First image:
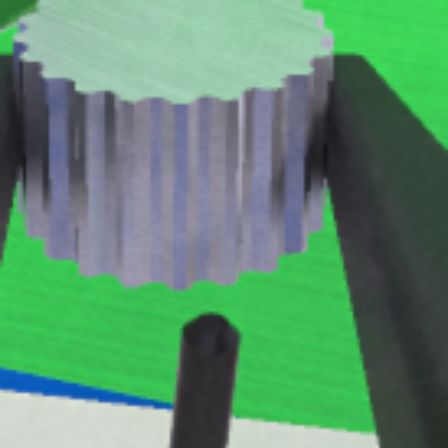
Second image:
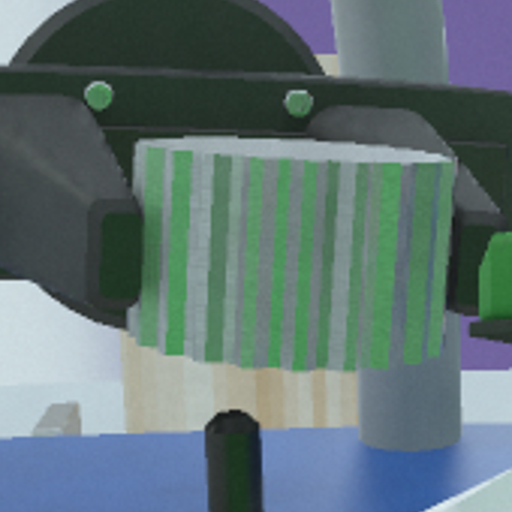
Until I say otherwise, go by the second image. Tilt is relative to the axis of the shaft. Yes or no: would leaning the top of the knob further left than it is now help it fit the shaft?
yes
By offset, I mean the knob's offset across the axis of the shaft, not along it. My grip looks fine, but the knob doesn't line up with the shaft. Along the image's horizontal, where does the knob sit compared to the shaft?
To the right of it.
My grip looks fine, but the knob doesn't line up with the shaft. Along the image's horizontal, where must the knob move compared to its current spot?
To the left of it.
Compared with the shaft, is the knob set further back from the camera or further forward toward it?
Further forward
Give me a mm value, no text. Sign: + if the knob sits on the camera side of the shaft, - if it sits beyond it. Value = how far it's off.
7.1
